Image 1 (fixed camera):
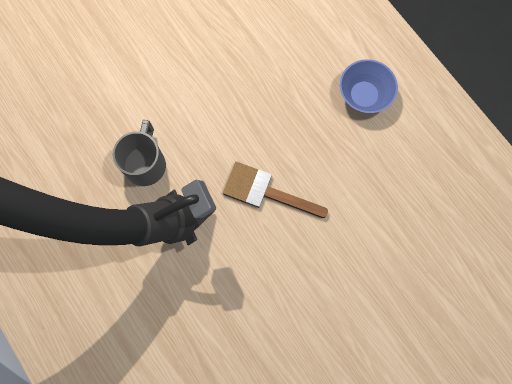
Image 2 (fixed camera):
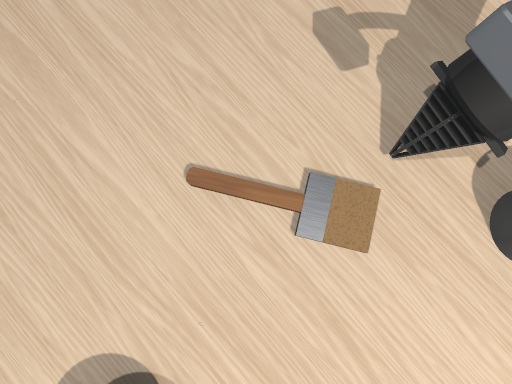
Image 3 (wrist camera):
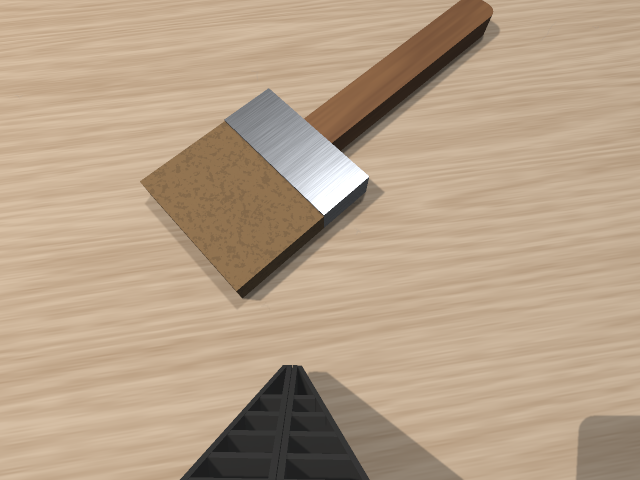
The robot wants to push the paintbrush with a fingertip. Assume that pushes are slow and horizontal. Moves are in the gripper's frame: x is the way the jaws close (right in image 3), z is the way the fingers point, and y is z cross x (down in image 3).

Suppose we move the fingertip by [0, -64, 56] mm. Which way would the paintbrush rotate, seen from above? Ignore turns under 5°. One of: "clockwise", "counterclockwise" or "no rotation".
clockwise

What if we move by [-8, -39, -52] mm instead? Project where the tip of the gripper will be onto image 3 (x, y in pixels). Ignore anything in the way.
[231, 398]
